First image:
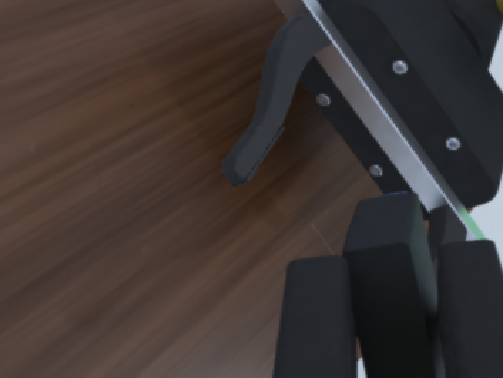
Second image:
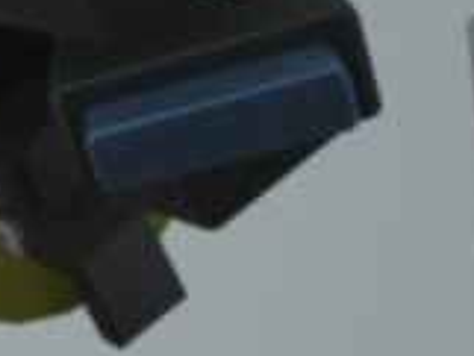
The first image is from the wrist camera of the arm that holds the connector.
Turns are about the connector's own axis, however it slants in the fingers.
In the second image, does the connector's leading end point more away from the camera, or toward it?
toward
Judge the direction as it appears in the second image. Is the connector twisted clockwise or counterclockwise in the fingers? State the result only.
clockwise
